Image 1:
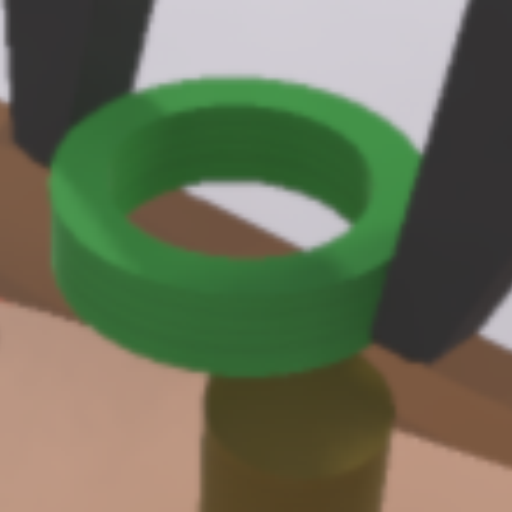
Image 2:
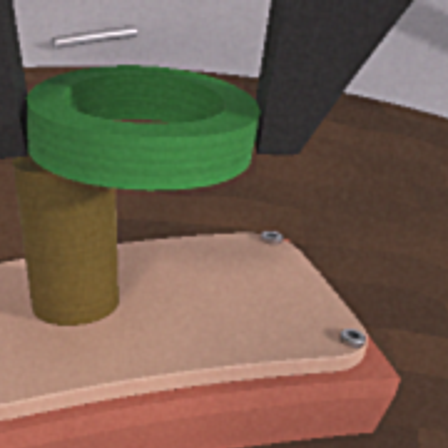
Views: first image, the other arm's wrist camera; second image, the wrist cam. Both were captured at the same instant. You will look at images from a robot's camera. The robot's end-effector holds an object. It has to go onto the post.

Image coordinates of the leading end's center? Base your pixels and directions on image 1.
(236, 257)
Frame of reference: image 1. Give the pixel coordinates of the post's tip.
(298, 403)
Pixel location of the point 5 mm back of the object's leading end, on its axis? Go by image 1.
(237, 217)
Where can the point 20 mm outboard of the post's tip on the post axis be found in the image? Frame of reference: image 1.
(311, 254)
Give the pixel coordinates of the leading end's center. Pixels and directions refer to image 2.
(140, 145)
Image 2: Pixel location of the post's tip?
(63, 156)
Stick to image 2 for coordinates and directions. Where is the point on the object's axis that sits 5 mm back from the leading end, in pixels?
(142, 120)
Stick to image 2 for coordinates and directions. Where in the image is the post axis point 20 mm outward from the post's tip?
(56, 60)
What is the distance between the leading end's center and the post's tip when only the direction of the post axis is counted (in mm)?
4.7
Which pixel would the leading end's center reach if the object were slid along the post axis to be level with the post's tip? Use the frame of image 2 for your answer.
(140, 168)
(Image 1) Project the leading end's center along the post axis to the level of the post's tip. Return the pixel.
(234, 290)
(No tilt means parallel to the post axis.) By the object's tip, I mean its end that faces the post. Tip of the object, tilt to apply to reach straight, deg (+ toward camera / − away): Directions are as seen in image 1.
-6.7°
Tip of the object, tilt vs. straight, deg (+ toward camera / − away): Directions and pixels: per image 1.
6.7°
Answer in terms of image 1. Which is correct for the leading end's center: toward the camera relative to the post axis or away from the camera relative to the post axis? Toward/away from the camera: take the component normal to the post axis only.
Away
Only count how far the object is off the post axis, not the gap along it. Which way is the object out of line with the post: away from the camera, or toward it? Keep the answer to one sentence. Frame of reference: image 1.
It is out of line away from the camera.
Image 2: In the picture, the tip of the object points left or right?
left
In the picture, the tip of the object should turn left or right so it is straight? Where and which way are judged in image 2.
right
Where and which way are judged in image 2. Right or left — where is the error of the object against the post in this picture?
Right
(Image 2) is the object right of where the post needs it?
yes
